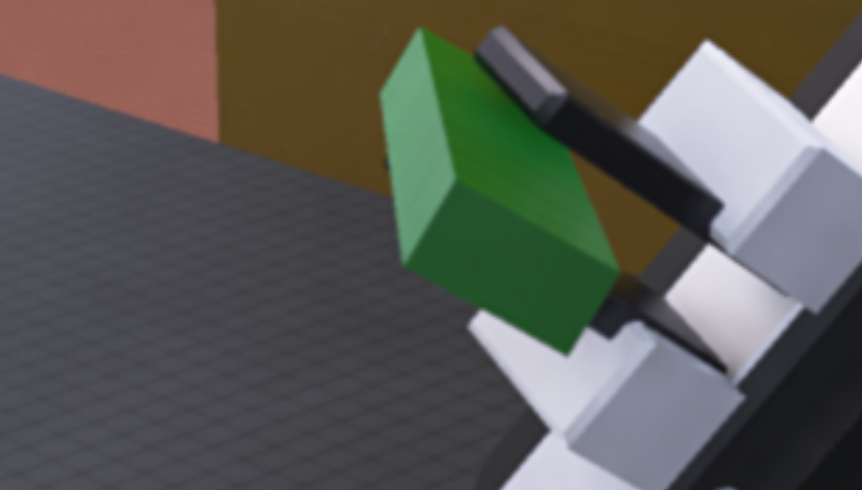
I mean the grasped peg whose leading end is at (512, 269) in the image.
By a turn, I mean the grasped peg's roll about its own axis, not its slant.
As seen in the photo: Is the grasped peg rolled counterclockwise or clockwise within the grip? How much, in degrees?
9° counterclockwise

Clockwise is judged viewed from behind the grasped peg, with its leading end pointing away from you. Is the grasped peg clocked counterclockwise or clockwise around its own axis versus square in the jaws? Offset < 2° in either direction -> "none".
Clockwise

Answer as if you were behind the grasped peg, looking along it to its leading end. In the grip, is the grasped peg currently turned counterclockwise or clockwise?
Clockwise
